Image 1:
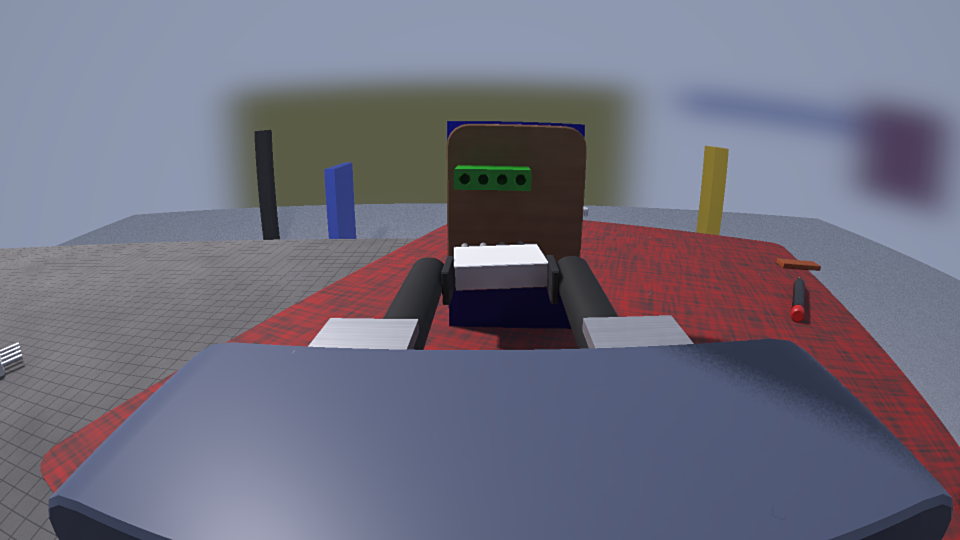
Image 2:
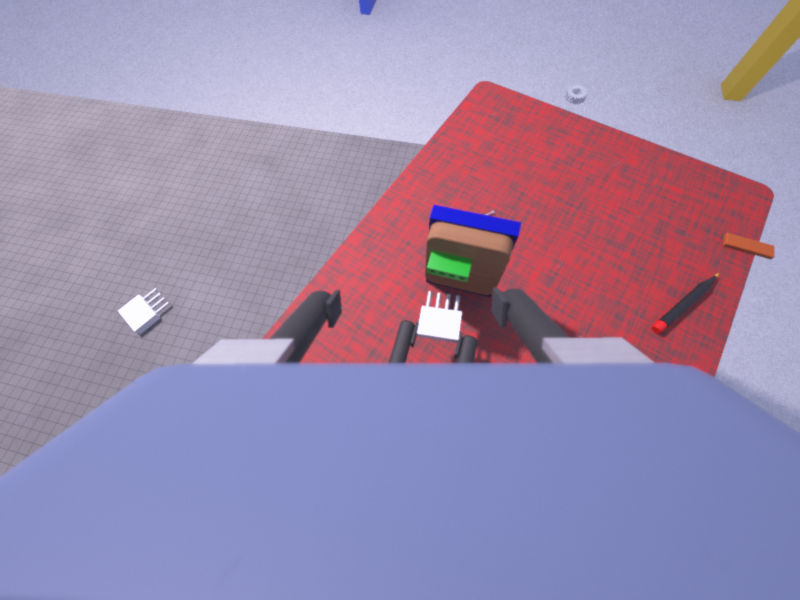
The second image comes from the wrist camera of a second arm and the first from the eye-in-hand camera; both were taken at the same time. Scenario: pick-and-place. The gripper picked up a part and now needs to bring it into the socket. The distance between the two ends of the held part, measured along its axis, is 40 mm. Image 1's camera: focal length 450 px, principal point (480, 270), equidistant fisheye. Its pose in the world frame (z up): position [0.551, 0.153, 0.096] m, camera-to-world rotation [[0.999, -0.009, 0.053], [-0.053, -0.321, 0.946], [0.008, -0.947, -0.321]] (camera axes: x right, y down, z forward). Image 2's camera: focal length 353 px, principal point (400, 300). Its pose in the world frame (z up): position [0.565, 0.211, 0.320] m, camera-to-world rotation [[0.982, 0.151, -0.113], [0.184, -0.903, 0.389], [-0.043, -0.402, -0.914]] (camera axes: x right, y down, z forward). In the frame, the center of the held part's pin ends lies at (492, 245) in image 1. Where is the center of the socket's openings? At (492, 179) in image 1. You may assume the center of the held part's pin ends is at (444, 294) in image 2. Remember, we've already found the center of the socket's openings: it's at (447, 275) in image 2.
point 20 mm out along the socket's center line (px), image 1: (491, 186)
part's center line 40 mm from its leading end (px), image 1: (501, 276)
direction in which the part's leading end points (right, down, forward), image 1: [-0.05, -0.32, 0.95]
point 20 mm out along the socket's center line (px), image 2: (441, 297)
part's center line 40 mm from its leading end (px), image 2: (437, 338)
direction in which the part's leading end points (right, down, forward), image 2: [0.18, -0.90, 0.39]
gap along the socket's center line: 0.37 cm
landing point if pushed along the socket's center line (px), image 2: (445, 290)
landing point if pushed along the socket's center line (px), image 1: (492, 243)

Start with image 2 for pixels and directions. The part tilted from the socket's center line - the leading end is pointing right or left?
left

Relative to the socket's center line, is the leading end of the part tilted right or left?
left

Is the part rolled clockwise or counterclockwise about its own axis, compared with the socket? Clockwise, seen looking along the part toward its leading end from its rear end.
counterclockwise

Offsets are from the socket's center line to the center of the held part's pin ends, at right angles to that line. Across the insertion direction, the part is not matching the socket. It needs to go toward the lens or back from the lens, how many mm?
Toward the lens, 28.3 mm.

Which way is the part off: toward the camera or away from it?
Away from the camera, 28.3 mm.

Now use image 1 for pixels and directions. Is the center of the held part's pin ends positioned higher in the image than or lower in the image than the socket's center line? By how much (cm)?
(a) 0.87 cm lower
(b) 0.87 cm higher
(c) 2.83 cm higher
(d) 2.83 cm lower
d

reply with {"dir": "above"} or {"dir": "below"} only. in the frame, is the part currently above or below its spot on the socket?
{"dir": "below"}
